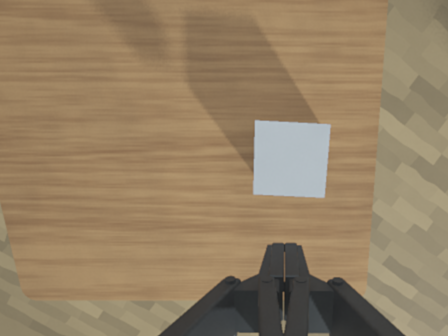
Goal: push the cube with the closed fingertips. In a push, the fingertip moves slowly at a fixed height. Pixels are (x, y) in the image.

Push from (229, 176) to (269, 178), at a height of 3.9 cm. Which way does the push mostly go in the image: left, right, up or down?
right

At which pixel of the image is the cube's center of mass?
(290, 156)

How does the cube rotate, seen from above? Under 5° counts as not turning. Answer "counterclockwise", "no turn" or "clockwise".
counterclockwise
